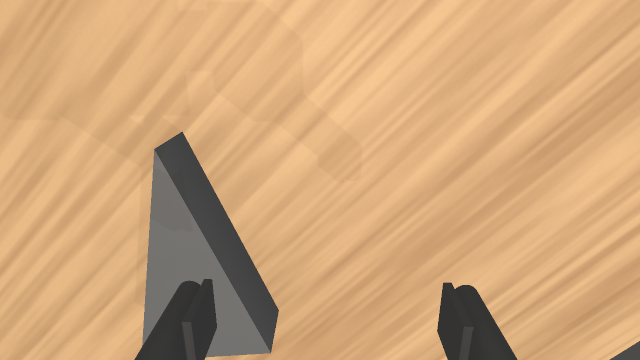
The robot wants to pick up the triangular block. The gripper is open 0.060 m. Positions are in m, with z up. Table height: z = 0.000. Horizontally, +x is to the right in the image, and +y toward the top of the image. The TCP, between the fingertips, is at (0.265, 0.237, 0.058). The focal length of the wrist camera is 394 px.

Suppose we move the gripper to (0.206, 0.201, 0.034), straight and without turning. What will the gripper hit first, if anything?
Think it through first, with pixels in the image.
Path of the gripper's tip: (326, 304) to (161, 343)
Height above the table: 0.058 m to 0.034 m
Nothing is in the way.
Answer: Nothing

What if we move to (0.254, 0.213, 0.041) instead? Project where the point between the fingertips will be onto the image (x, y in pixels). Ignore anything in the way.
(293, 331)

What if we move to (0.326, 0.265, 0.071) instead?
(615, 236)
